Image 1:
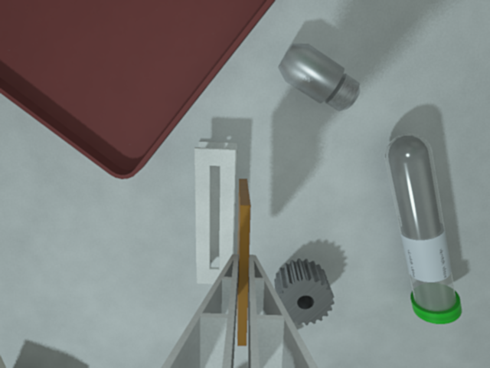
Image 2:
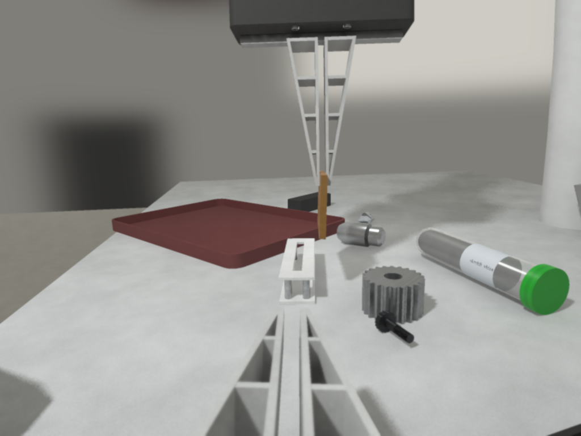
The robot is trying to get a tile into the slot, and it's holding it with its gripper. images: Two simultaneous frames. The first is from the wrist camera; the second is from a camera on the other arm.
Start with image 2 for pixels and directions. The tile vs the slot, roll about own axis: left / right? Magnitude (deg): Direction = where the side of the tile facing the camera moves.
right, 1 degree
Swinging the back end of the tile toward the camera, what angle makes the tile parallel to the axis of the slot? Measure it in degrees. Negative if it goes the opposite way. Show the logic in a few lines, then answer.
If it were straight, the tile would be seen about 75° from end-on
It's seen about 79° from end-on
Its back end leans 79 - 75 = 4° away from the camera, so its leading end points toward the camera
So: 4
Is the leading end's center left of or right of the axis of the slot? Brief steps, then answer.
Leading end at [321, 230], slot at [299, 254]
Gap along the axis ≈ 18.6 mm
Pushed straight in, it lands at [321, 254]
Its miss has a component of 22.2 px right
Scale that way ≈ 1.36 px/mm
Offset = 22.2 / 1.36 = 16.3 mm
So: right
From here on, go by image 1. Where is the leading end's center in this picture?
[241, 237]
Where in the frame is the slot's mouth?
[214, 220]
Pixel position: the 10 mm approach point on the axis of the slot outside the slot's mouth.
[212, 228]
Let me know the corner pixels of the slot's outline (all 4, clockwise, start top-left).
[209, 165], [220, 166], [219, 269], [209, 268]
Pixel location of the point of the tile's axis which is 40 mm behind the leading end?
[243, 278]
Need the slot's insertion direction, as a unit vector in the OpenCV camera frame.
[0.01, -0.33, 0.94]
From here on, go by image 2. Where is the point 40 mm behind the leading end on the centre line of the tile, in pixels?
[322, 174]
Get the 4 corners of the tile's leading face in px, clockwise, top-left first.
[317, 222], [322, 222], [325, 239], [319, 239]
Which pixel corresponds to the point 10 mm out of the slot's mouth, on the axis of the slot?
[298, 241]
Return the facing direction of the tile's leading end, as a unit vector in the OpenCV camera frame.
[-0.02, 0.99, 0.16]
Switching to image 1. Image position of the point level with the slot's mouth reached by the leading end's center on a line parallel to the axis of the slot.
[242, 222]
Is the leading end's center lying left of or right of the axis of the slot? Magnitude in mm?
right, 16.3 mm
